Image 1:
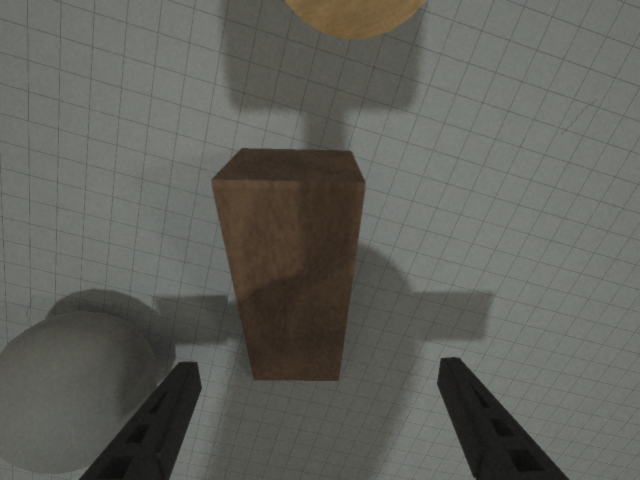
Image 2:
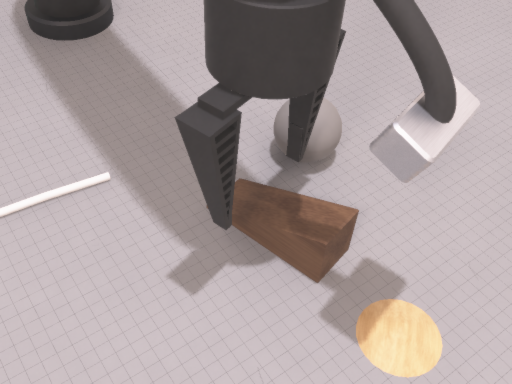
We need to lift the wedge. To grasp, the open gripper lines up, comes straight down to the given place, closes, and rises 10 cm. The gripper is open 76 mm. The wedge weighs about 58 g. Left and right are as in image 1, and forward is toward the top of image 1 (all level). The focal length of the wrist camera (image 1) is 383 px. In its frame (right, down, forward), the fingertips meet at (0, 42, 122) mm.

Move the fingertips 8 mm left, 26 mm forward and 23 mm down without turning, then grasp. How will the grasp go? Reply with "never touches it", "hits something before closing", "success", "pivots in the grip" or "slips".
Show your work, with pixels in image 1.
Open fingertips: (186, 269) and (406, 266)
Their height above the table: 21 mm
Way in: clear.
The fingers overlap it by 11 mm from their tips.
Width at the pads: 38 mm
Once gripped, the pads press on it head-on.
Weight: about 58 g
Center of mass: (294, 260), 1 mm horizontally from the middle of where it's gripped
The pads can hold that.
Answer: success
